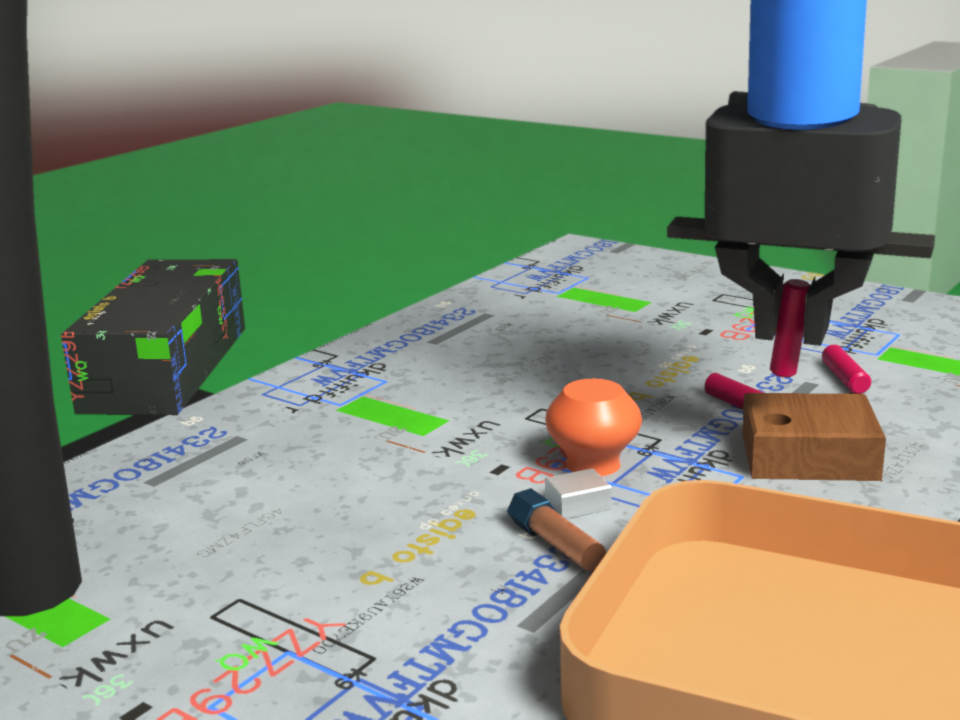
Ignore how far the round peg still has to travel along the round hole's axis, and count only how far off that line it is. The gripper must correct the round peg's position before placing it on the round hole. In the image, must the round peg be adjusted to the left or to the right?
To the left
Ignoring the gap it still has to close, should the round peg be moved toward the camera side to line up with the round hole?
Yes
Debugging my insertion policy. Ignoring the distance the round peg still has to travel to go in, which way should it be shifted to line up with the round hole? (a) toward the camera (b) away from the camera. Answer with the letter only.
a
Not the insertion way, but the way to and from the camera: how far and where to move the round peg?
3.6 mm closer to the camera
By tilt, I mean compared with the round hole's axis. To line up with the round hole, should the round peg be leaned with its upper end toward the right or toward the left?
Its upper end should be leaned toward the left.
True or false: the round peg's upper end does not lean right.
false
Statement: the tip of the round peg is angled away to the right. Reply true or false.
false
